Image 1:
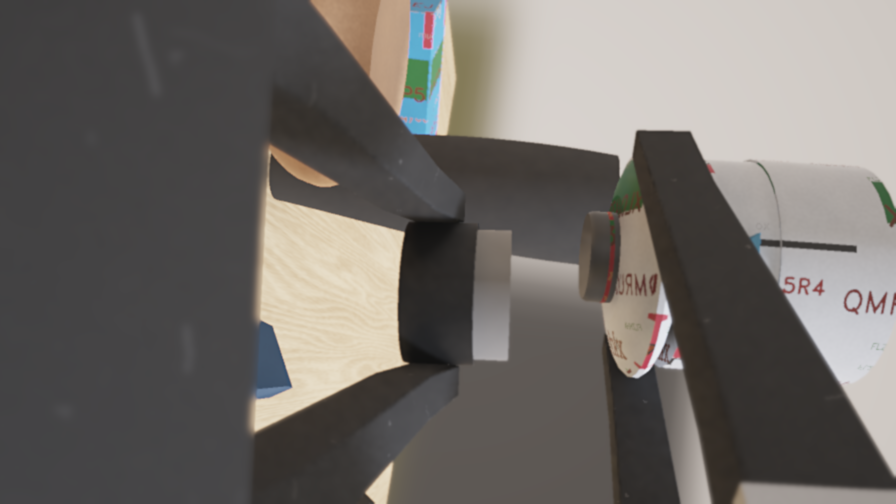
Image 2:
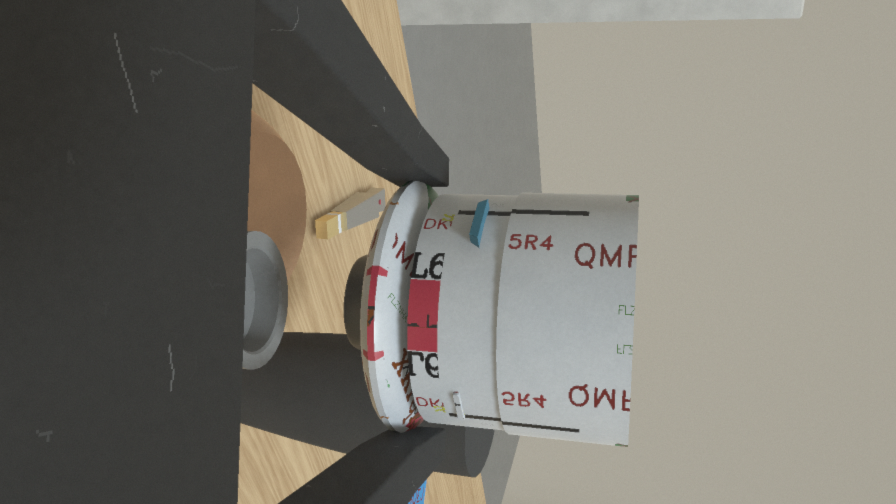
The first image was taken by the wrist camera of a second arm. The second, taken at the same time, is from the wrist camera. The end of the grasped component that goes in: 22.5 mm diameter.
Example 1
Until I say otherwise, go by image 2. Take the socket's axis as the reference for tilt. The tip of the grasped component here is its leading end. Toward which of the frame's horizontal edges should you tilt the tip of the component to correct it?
Toward the bottom edge

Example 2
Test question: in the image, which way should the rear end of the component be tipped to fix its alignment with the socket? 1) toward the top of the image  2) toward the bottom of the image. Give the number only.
1

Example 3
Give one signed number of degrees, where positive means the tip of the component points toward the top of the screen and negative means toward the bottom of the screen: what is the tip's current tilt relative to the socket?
3

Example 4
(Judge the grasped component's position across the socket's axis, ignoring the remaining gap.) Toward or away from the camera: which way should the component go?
Toward the camera

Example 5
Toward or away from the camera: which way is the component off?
Away from the camera

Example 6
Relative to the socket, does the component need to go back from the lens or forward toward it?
Forward toward the lens, 16 mm.
